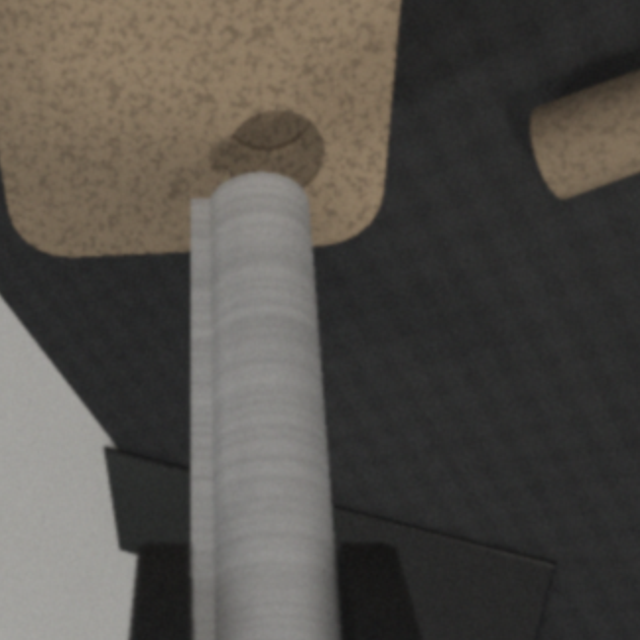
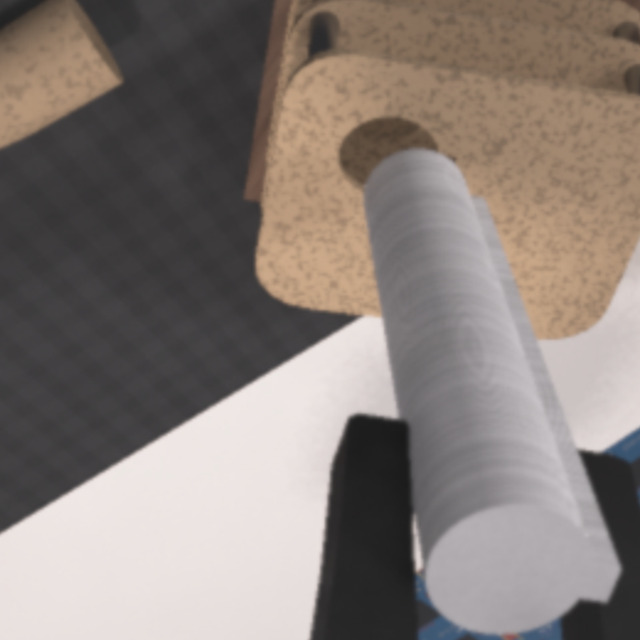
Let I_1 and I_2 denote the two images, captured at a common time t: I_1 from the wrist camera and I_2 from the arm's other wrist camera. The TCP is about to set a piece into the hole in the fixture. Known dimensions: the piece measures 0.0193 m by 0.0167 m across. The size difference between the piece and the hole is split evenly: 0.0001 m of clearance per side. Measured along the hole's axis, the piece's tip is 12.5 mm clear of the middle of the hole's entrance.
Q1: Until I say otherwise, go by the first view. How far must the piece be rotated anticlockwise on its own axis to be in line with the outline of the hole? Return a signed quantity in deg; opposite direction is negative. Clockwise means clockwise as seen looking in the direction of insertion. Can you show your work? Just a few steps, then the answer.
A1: Across its tip, its midline runs from (199, 208) to (316, 209)
Matched to the hole, that would run from (199, 210) to (317, 206)
So it's rolled about 3° clockwise
Answer: 3
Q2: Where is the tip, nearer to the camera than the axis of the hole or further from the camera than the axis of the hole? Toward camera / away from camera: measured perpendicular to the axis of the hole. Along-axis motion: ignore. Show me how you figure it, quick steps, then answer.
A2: The first view: tip at (258, 208), hole at (275, 155)
The second view: tip at (415, 197), hole at (388, 158)
Let g be the gap along the axis, d the offset away from the first view's camera, and s the offset to the right in the first view
s ≈ -3.9 mm
In the first view it looks 8.0 mm out along the axis: 0.5 g + 0.87 d + 0.02 s = 8.0
In the second view it looks 6.3 mm out along the axis: 0.61 g - 0.79 d - 0.08 s = 6.3
Solving: g = 12.5 mm, d = 2.1 mm
Answer: Further
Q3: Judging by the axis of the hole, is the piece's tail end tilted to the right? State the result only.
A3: No
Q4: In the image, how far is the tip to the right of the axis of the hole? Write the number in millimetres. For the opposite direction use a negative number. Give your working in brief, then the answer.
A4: Tip at (258, 208), hole at (275, 155)
Gap along the axis ≈ 12.5 mm
Pushed straight in, it lands at (253, 169)
Its miss has a component of 23.0 px to the left
Scale that way ≈ 5.85 px/mm
Offset = 23.0 / 5.85 = 3.9 mm
Answer: -3.9
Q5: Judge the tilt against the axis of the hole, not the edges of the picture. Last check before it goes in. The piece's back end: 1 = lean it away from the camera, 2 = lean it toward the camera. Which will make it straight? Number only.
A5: 2
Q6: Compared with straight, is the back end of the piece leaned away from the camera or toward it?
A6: Away from the camera
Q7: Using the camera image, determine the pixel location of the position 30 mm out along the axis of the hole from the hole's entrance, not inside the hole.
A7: (289, 256)
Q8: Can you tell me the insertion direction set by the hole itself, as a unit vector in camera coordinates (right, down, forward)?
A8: [0.00, -0.68, 0.73]
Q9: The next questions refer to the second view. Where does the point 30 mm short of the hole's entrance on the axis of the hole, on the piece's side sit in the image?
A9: (390, 280)
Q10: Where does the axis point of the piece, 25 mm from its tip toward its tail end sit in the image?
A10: (433, 271)
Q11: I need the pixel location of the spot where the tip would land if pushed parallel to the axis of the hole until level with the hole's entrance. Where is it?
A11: (413, 149)
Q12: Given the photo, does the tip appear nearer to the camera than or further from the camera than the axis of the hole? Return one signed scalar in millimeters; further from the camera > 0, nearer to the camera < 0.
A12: -1.6
